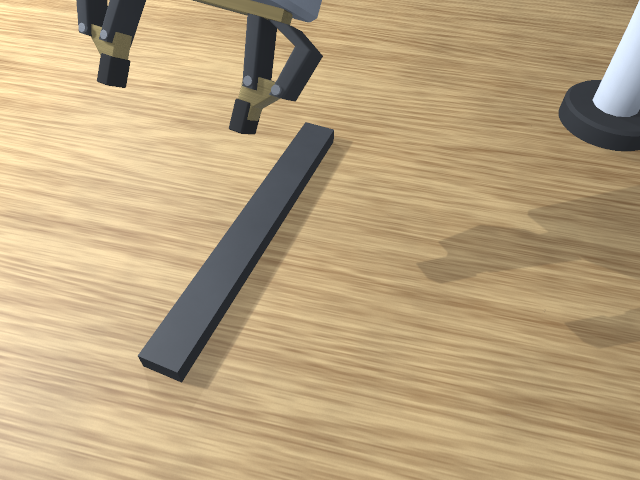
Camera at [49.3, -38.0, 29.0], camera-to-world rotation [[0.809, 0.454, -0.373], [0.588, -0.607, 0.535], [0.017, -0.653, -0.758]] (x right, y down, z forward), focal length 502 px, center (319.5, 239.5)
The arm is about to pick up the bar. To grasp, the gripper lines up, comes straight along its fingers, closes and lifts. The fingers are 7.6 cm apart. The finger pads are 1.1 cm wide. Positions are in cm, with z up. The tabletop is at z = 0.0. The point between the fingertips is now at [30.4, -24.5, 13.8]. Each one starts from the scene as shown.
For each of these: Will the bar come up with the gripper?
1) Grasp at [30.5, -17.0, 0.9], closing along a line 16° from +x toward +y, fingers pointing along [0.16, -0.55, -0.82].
Yes
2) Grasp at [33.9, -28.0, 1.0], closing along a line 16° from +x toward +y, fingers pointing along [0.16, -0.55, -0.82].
Yes
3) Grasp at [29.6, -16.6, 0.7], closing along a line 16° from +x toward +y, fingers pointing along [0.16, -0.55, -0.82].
Yes
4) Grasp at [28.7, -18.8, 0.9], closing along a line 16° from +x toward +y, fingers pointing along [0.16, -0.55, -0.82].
Yes
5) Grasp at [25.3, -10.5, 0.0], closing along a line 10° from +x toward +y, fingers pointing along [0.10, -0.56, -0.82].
No
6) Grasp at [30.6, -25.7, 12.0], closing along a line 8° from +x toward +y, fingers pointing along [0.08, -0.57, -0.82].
No
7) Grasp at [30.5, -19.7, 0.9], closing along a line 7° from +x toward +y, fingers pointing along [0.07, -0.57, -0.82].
Yes
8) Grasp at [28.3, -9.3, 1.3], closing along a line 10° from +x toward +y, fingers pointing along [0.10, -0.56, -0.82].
Yes
